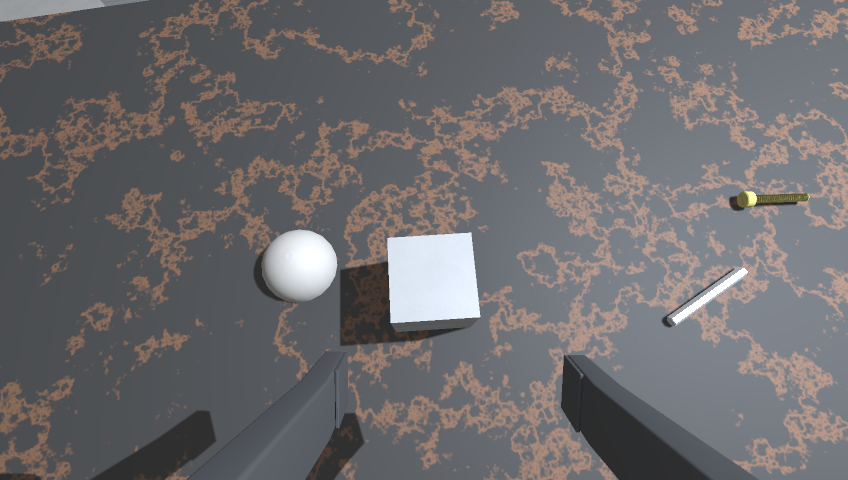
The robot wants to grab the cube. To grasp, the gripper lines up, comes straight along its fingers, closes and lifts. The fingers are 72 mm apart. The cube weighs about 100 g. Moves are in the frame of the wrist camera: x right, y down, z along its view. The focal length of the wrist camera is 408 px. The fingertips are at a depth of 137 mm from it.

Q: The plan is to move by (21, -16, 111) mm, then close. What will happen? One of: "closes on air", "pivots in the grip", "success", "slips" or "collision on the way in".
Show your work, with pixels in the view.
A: Open fingertips: (415, 290) and (534, 292)
Their height above the table: 27 mm
Way in: a finger hits the cube at (401, 318).
Answer: collision on the way in
